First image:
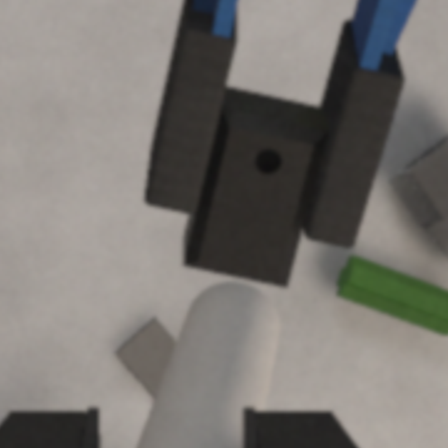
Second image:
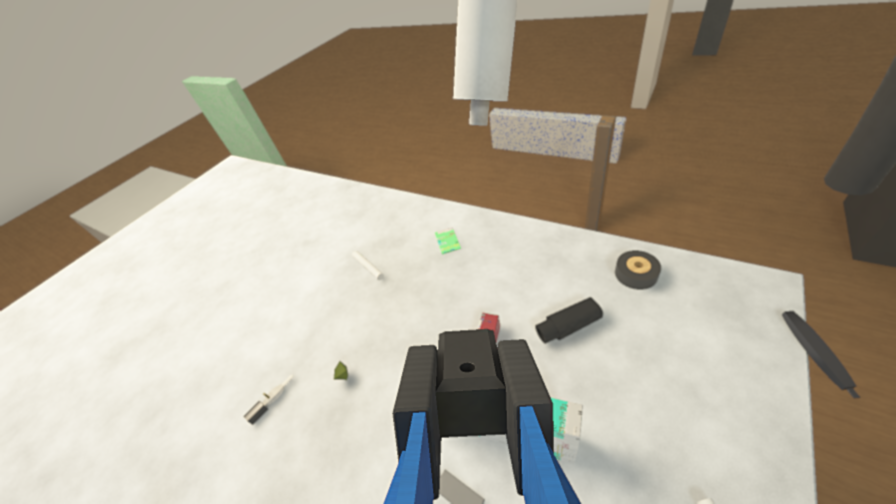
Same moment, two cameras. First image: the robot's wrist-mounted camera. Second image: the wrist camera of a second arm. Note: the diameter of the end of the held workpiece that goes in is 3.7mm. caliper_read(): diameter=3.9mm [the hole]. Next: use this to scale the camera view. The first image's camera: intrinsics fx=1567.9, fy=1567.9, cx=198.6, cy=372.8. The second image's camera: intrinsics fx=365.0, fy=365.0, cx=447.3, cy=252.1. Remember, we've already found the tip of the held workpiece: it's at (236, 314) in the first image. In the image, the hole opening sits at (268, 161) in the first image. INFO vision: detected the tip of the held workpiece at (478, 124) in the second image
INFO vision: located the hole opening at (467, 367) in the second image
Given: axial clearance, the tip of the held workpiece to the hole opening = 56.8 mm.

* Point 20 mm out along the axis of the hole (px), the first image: (274, 204)
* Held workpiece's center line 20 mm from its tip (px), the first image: (219, 372)
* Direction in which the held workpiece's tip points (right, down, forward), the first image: [0.11, -0.34, 0.94]
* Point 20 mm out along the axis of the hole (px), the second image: (462, 294)
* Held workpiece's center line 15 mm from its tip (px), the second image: (484, 40)
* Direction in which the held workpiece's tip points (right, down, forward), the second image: [-0.05, 0.92, 0.38]
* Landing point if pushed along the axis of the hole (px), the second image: (488, 360)
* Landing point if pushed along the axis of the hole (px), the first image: (227, 169)
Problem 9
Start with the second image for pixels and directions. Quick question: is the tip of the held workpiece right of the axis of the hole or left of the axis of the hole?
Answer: Right
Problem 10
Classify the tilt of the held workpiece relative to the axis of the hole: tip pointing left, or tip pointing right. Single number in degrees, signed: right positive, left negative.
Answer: -7
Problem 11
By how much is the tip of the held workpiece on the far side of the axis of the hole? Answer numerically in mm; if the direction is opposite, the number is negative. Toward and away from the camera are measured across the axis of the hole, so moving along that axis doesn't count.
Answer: 2.7
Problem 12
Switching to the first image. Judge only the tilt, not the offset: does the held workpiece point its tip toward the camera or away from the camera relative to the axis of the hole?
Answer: Away
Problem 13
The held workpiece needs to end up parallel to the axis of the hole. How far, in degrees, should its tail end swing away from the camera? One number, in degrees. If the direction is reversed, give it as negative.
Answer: 5
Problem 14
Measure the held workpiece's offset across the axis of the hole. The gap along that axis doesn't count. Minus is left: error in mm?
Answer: -6.1 mm
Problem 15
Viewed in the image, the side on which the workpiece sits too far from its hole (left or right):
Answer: Left
